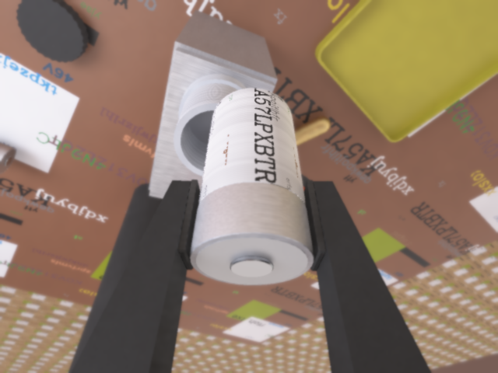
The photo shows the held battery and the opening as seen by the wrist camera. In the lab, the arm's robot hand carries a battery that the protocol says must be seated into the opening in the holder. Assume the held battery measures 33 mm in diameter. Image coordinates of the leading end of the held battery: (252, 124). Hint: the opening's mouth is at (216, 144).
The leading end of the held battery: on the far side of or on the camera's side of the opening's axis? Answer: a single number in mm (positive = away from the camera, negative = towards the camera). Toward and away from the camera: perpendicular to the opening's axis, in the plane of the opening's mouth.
-16.3
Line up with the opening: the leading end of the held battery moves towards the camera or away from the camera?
Away
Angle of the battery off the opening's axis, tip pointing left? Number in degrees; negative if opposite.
-4.6
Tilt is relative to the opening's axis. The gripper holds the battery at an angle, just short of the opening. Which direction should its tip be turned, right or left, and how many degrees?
Left, 4.6 degrees
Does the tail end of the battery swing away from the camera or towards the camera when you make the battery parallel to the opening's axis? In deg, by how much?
Towards, 13.3°
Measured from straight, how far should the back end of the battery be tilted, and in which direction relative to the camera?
13.3°, toward the camera
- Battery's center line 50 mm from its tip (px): (251, 228)
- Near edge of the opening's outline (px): (213, 110)
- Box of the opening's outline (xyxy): [180, 110, 251, 173]
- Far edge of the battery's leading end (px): (252, 153)
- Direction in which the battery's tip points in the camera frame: [0.01, -0.77, 0.64]
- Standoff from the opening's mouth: 14.3 mm
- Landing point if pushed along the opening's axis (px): (249, 111)
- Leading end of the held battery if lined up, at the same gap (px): (215, 159)
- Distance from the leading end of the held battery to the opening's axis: 23.2 mm
